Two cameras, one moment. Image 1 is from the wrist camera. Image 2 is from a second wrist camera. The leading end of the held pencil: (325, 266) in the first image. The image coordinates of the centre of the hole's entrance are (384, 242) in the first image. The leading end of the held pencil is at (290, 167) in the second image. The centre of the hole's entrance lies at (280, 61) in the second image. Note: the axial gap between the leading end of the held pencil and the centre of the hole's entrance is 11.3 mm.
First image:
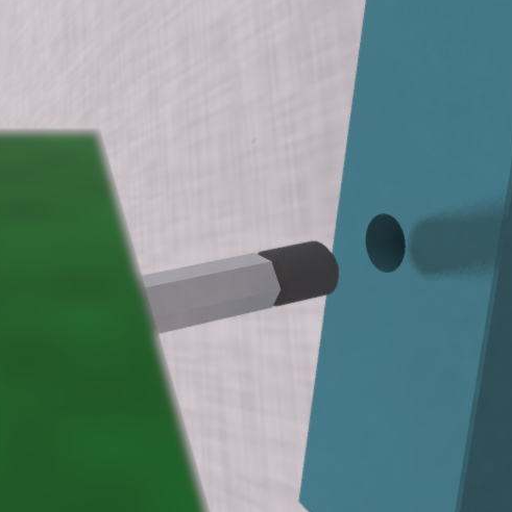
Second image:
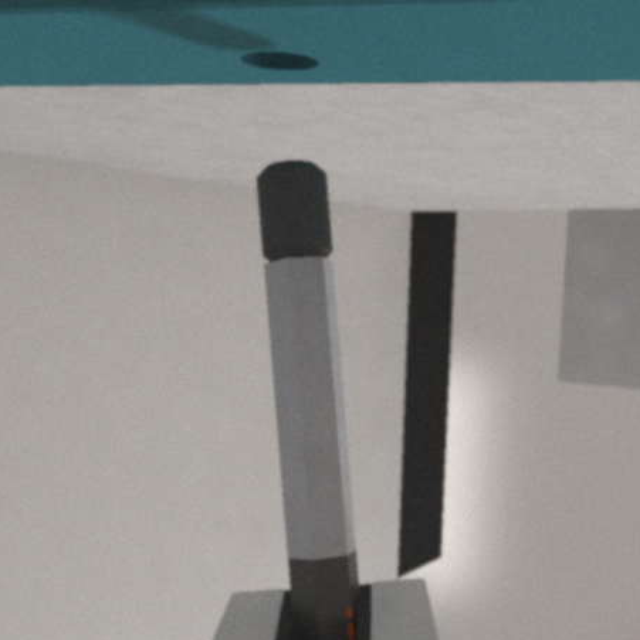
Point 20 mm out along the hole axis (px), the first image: (256, 241)
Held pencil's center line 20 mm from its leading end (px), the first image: (196, 294)
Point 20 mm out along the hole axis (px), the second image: (276, 252)
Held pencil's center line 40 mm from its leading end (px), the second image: (322, 552)
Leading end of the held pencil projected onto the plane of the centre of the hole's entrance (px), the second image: (293, 53)
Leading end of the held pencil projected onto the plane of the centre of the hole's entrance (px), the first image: (397, 266)
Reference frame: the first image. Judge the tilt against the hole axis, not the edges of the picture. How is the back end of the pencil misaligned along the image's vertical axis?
Tilted down
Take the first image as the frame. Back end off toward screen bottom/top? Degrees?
Toward screen bottom, 10°
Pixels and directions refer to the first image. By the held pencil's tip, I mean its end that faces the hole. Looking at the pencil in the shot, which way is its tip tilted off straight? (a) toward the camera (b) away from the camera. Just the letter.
b
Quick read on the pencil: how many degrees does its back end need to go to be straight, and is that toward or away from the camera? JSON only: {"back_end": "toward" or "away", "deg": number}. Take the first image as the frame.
{"back_end": "away", "deg": 4}
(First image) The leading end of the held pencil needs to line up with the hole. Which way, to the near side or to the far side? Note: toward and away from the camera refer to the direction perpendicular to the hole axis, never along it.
Far side
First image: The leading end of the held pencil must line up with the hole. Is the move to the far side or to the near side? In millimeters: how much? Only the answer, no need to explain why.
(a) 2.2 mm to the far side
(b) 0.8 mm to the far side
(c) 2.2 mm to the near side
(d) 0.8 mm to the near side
a
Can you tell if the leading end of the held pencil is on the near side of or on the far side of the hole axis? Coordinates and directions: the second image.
Near side
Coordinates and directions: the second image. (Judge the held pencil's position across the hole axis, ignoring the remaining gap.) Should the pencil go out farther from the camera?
Yes
